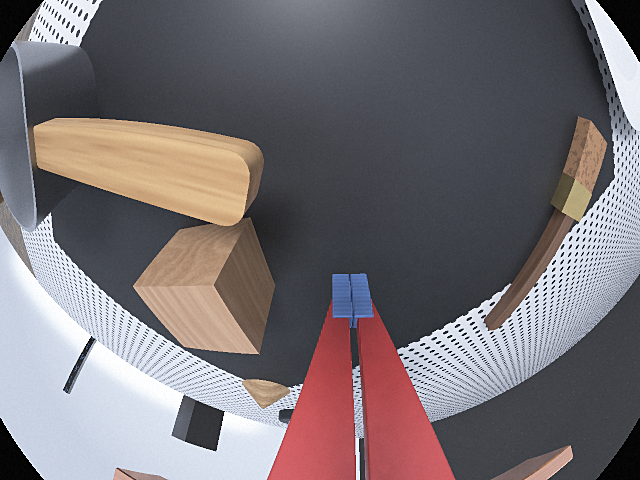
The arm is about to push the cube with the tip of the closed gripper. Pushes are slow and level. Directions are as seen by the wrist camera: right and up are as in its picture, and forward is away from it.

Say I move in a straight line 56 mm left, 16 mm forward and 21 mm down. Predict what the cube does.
It slides, and turns clockwise by about 25° (seen from above).

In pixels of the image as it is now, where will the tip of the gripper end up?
[245, 309]

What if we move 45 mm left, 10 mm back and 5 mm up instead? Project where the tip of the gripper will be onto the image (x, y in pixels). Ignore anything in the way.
[247, 271]

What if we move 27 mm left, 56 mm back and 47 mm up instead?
[265, 124]
